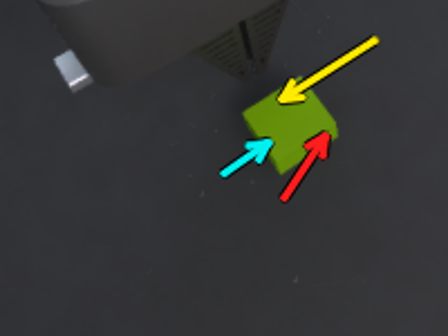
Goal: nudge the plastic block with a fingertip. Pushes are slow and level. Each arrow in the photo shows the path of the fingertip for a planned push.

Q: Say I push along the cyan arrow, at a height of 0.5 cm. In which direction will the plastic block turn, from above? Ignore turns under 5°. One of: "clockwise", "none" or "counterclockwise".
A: none
